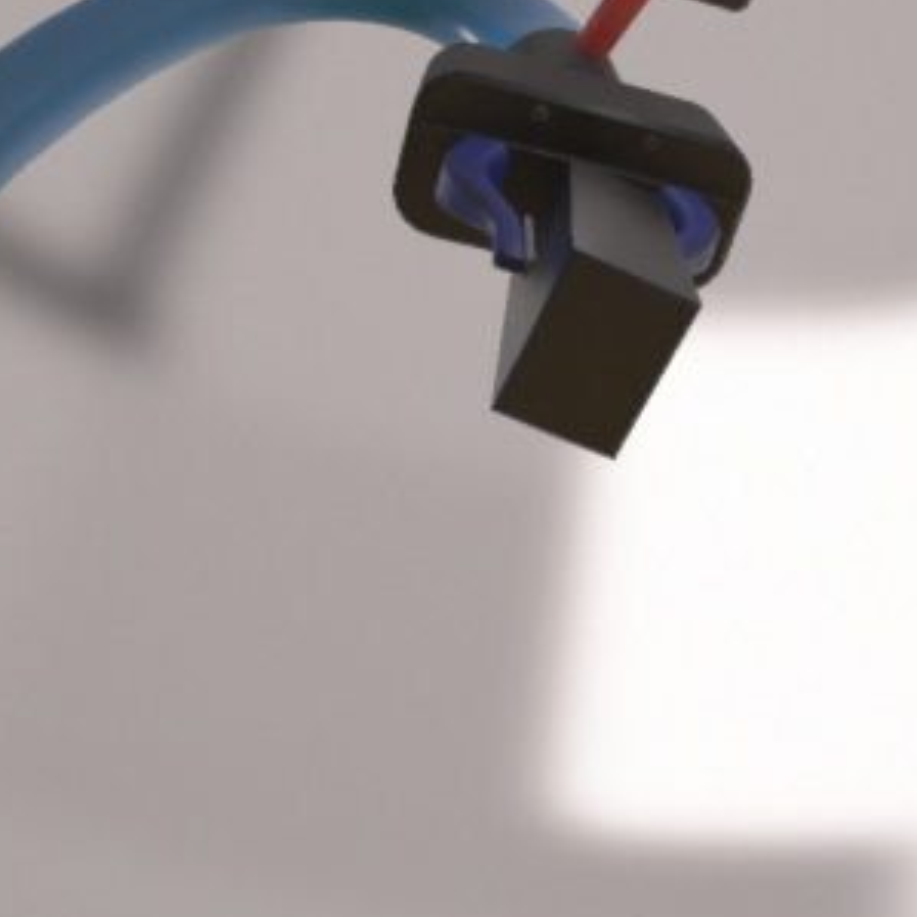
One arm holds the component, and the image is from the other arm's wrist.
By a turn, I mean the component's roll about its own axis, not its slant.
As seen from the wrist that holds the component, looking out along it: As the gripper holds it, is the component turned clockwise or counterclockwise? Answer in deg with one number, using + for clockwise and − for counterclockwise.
-10
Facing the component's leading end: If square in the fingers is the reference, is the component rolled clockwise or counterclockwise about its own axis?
clockwise
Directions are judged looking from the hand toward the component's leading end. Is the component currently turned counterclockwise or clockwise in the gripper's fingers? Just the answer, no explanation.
counterclockwise
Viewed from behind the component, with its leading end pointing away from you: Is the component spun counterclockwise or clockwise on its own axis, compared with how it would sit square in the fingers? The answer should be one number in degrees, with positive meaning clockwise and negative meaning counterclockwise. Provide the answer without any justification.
-10
